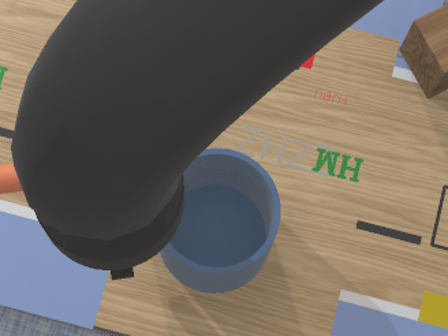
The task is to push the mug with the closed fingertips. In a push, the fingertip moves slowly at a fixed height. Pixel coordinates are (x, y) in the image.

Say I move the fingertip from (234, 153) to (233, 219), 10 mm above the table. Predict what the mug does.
It slides, and turns clockwise by about 35° (seen from above).
